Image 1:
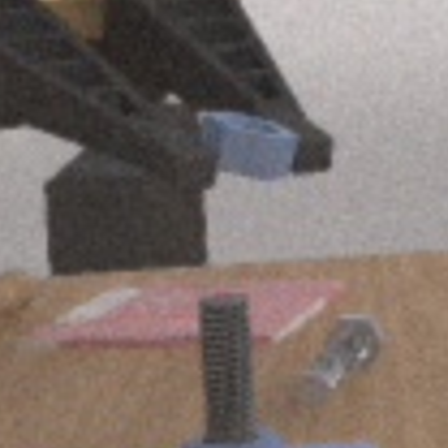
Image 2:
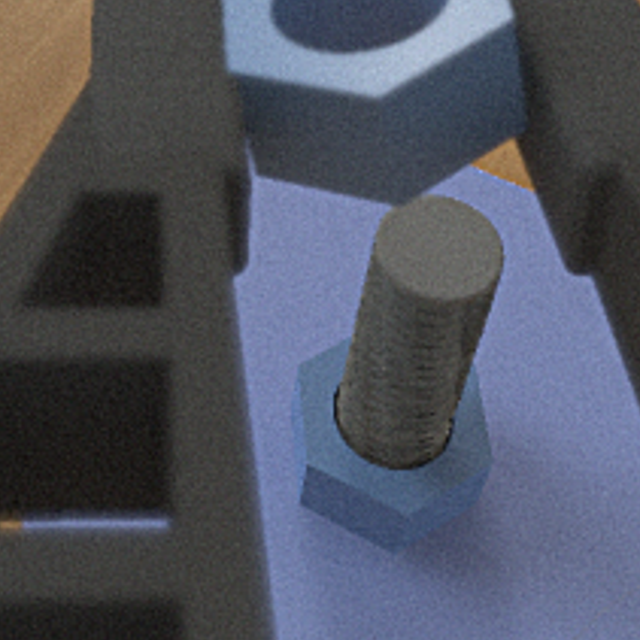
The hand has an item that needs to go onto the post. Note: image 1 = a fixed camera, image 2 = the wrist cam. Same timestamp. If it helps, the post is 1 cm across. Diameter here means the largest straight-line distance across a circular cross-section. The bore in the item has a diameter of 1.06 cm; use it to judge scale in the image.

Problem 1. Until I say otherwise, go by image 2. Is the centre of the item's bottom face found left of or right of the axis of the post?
left
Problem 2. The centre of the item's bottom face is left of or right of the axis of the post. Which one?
left
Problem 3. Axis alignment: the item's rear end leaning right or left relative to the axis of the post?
left
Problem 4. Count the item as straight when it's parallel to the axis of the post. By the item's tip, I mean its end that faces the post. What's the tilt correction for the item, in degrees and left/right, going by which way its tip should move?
17° left
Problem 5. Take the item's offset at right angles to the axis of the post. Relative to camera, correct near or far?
Far
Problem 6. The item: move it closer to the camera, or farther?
Farther
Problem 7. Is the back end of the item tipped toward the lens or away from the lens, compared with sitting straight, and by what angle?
Away from the lens, 8°
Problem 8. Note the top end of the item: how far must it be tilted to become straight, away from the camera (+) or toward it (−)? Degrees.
-8°
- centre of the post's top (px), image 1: [223, 297]
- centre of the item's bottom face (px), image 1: [240, 167]
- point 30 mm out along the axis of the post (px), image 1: [213, 138]
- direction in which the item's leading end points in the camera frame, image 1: [-0.28, 0.96, 0.04]
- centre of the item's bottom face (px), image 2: [380, 106]
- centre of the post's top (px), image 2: [440, 245]
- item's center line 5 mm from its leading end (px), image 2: [368, 43]
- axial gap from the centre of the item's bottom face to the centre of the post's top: 0.023 m
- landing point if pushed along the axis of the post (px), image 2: [340, 303]
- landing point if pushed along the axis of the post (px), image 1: [247, 287]
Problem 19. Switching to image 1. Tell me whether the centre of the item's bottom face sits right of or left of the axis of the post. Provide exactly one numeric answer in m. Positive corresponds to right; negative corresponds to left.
0.005
